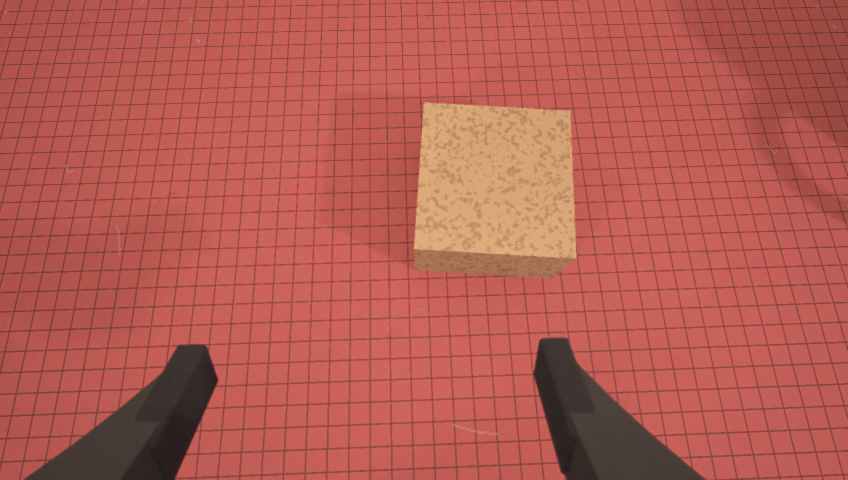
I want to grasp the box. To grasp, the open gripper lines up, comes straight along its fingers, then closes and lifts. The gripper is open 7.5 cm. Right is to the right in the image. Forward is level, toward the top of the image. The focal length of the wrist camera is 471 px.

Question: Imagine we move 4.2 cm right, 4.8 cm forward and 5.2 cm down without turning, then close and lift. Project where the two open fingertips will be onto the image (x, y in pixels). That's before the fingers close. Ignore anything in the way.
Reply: (405, 236) and (607, 233)

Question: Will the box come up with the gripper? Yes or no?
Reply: No

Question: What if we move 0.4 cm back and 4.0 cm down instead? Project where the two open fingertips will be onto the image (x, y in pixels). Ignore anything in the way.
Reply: (265, 383) and (506, 379)

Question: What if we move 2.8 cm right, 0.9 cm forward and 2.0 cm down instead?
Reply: (347, 332) and (615, 327)

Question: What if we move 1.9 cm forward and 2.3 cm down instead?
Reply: (255, 299) and (512, 295)

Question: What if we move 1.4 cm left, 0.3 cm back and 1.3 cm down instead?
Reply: (178, 378) and (469, 372)

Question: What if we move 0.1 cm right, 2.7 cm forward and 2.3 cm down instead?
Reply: (260, 273) and (513, 269)

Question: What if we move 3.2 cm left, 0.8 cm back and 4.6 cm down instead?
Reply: (168, 396) and (403, 392)
